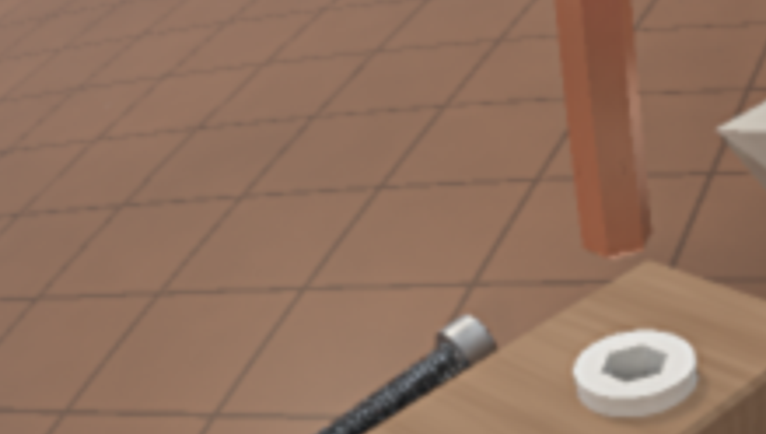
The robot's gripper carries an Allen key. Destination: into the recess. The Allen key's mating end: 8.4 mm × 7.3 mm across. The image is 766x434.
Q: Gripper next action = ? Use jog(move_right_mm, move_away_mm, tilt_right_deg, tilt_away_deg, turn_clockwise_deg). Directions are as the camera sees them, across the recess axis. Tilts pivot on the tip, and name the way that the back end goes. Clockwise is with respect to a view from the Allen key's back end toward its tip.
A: jog(0.1, -0.1, 0, 0, 0)
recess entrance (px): (634, 363)
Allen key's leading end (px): (618, 243)
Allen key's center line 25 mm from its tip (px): (596, 38)
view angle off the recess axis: 58°
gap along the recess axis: 16 mm
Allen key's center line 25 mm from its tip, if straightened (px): (595, 38)
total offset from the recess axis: 0 mm
